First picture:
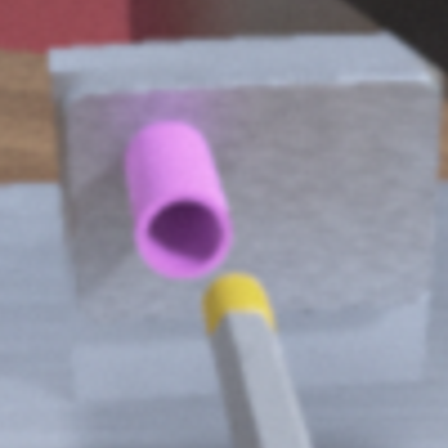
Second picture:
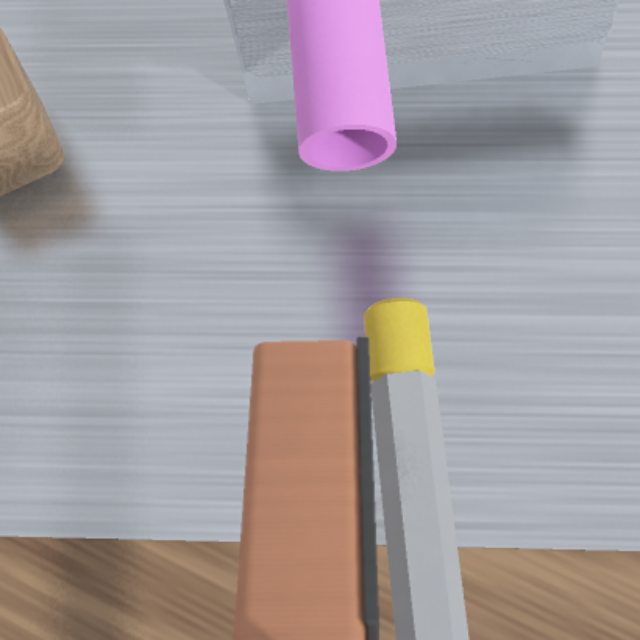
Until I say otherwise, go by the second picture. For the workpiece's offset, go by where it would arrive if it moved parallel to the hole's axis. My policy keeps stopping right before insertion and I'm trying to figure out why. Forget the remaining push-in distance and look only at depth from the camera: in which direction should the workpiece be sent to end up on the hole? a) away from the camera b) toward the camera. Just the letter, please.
a
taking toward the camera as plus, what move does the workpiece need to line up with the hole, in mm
-1.9 mm
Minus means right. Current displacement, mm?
-5.0 mm
